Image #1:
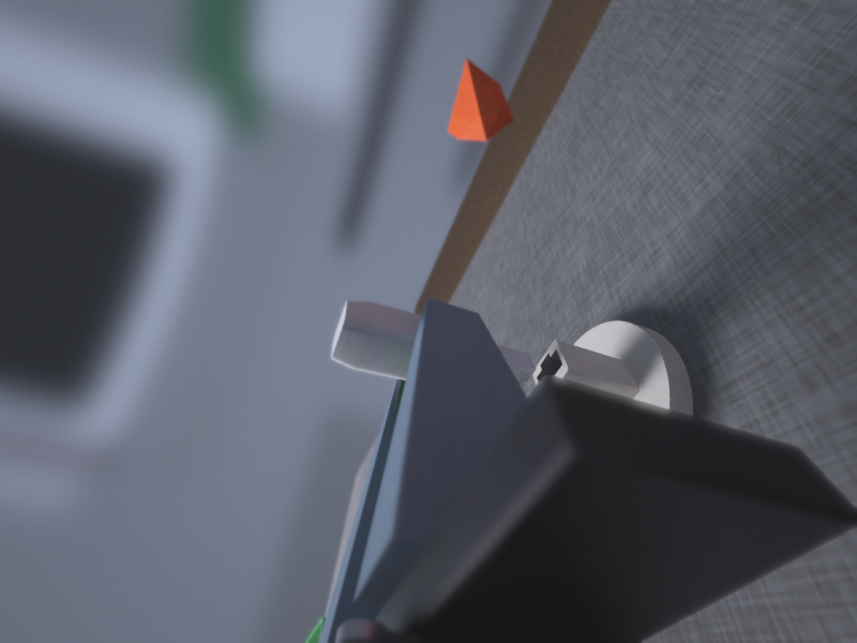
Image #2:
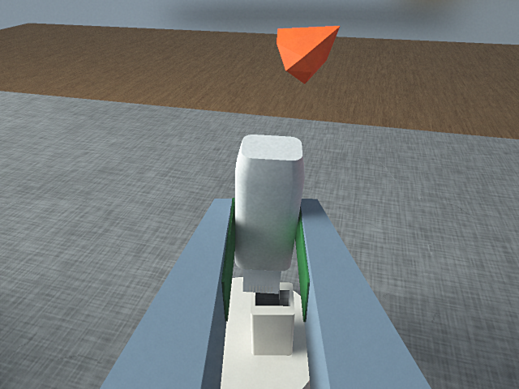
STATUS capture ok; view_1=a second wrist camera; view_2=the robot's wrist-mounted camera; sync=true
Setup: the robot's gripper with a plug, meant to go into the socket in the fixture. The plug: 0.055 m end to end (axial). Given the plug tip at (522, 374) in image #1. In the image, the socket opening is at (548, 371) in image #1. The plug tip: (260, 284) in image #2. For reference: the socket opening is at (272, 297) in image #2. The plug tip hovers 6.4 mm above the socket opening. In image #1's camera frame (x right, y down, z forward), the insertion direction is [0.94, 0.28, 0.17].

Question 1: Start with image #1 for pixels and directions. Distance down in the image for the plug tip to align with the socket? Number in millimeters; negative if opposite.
-3
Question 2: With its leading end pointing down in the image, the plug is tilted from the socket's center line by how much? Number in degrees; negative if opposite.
-2
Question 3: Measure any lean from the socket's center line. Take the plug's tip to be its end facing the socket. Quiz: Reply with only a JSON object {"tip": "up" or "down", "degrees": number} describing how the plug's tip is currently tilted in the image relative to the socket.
{"tip": "up", "degrees": 2}
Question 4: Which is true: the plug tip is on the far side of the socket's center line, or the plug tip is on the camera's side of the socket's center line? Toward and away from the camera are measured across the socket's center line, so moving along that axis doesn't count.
Far side
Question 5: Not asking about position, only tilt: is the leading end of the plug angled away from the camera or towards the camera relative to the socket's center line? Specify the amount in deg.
8 deg away
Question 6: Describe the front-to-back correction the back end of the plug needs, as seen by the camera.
Leaning away from the camera
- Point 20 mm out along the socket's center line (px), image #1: (486, 353)
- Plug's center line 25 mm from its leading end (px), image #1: (446, 356)
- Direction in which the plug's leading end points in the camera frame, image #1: [0.92, 0.25, 0.30]
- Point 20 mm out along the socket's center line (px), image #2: (273, 254)
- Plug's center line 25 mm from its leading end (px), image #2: (265, 233)
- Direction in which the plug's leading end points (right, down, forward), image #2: [-0.04, 0.75, 0.66]
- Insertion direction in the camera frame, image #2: [0.01, 0.83, 0.56]
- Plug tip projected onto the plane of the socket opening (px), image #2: (260, 297)
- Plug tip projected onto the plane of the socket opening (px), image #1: (542, 380)
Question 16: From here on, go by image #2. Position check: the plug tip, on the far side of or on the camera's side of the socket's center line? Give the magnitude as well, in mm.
0 mm
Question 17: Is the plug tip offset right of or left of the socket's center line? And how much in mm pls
4 mm left
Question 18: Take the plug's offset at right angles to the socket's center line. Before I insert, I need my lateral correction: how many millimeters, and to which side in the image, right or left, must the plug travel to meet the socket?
4 mm, right
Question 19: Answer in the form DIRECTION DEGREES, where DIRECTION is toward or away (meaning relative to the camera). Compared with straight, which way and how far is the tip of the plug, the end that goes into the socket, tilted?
away 7
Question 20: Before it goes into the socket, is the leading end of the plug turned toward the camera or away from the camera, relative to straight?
away
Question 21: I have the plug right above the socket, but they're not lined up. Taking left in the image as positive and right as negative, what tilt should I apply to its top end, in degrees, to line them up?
3°
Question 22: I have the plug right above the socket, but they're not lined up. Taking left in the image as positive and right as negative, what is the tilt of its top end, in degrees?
-3°
